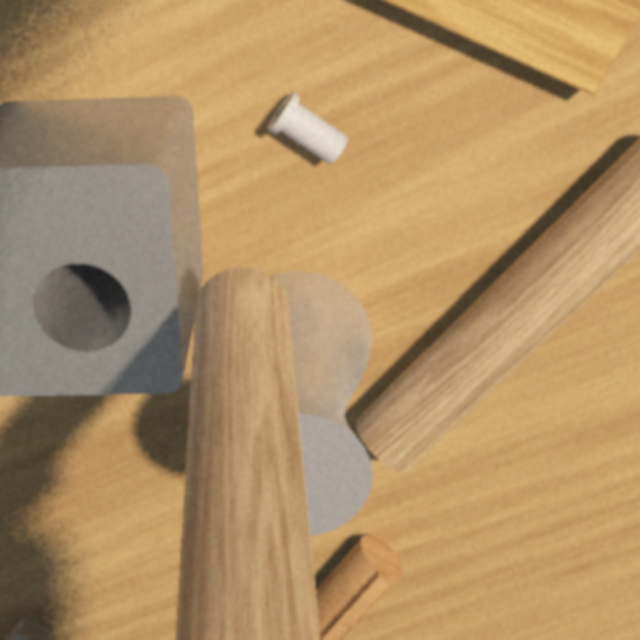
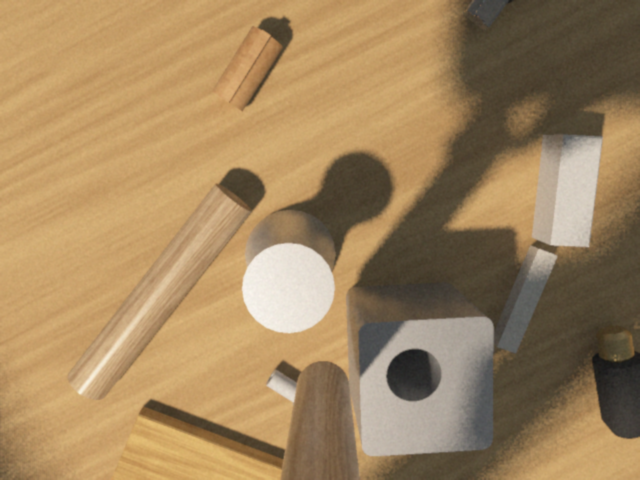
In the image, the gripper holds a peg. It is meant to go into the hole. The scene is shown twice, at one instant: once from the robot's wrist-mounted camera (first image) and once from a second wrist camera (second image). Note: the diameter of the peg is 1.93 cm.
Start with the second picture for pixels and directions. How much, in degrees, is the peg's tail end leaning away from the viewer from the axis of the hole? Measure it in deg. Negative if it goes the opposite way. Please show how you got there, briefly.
Tip at (323,386)
50 mm back along its center line: (321,442)
If it were straight, that would be at (331,459)
The difference has a component of 18.6 px toward the viewer
At about 3.29 px/mm, that's 18.6 / 3.29 = 5.7 mm
Its tail end leans asin(5.7 / 50) = 7° that way, so its tip points away from the viewer
Answer: -7

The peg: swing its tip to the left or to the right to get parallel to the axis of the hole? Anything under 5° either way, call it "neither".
neither
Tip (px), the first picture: (242,307)
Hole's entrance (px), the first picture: (82,308)
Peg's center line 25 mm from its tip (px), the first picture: (243,380)
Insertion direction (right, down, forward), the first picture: [0.04, -0.37, 0.93]
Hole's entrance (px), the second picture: (413,375)
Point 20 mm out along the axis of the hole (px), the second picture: (425,398)
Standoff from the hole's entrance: 3.4 mm
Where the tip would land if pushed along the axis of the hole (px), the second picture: (322,383)
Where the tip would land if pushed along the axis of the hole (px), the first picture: (242,300)
